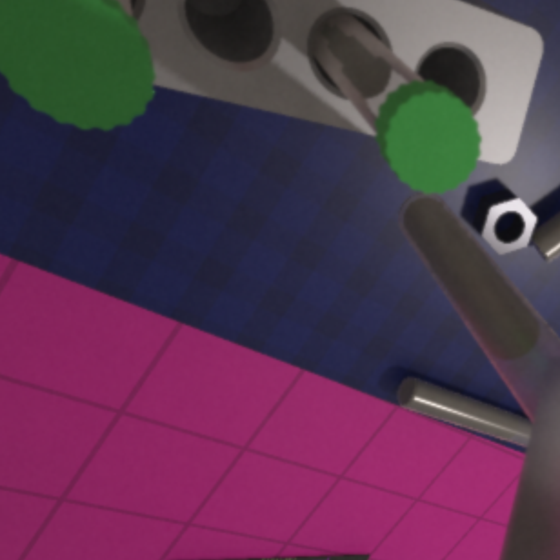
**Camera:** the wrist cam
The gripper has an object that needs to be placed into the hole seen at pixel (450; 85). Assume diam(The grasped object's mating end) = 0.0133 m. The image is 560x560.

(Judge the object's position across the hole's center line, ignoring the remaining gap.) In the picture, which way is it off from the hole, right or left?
left
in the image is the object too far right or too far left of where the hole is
too far left
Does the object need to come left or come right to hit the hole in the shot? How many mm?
Right, 15.5 mm
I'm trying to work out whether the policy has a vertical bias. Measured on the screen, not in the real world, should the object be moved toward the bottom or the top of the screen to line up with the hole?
Top
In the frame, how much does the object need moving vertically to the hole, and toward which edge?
25.4 mm, toward the top edge
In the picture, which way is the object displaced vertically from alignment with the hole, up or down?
Down
